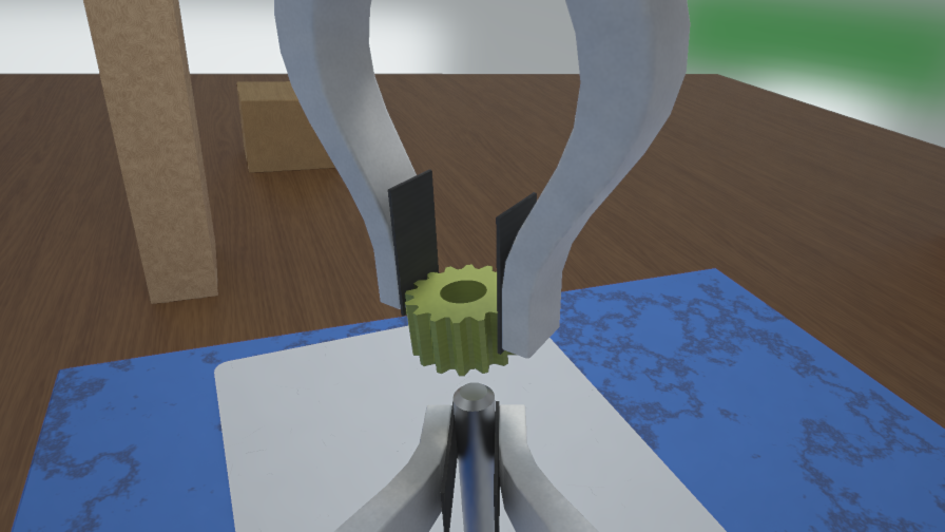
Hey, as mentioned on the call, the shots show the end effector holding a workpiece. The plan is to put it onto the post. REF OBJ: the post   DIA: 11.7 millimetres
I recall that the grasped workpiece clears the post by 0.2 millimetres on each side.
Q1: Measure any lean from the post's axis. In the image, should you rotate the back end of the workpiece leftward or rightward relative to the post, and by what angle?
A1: Rightward, 2°
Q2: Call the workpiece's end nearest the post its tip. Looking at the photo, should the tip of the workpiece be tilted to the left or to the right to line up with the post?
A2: To the left.
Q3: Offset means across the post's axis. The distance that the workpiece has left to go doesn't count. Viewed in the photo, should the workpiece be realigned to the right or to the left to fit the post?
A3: Right
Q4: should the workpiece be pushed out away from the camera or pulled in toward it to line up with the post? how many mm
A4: pulled in toward the camera, 2 mm
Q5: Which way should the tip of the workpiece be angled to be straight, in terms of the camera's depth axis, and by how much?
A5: Away from the camera, 2°
